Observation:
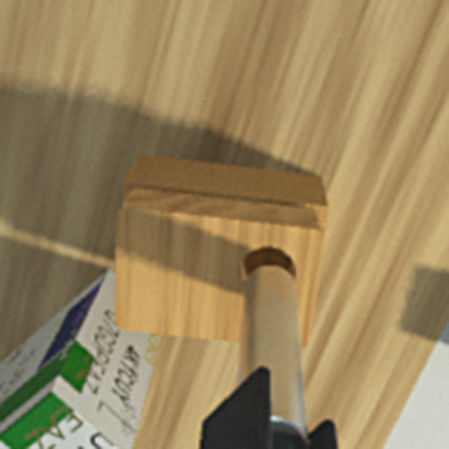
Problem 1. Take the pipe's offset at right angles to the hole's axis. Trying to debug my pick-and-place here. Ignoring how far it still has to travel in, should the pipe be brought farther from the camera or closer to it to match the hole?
Closer
